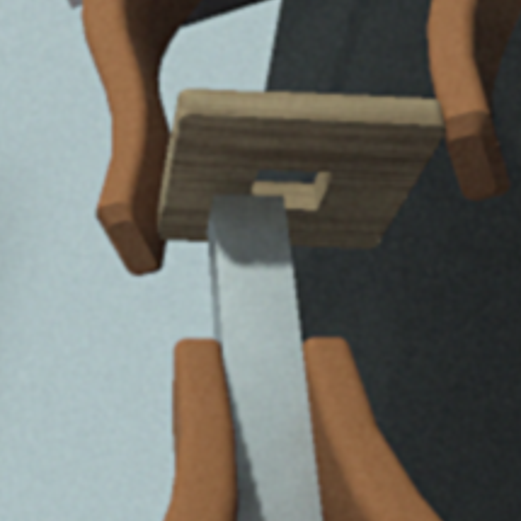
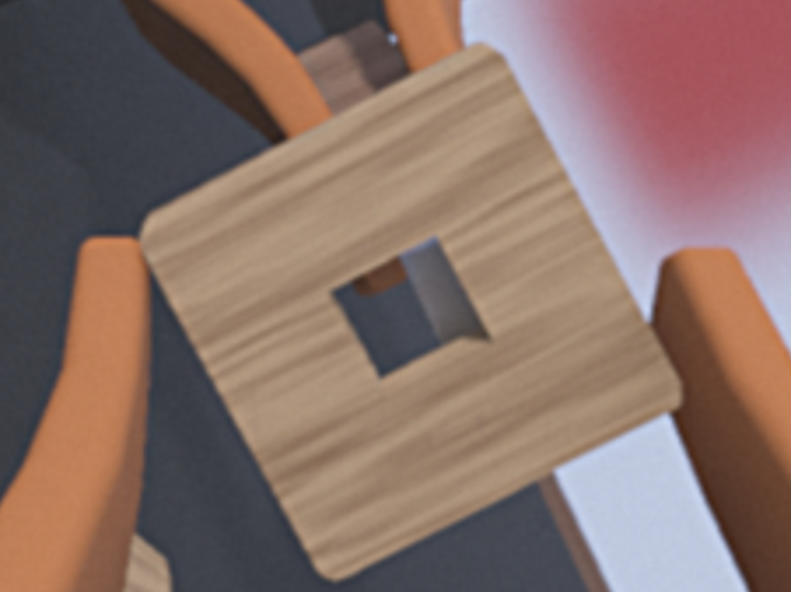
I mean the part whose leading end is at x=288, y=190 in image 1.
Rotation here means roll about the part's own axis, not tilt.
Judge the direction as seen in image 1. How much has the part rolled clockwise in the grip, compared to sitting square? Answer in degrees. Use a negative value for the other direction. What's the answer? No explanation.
29
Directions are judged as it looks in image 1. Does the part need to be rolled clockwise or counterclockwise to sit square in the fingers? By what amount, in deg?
Counterclockwise, 29°
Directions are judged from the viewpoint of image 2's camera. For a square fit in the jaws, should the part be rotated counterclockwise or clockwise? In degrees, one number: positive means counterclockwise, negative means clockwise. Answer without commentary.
-29
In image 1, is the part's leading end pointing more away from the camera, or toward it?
Toward
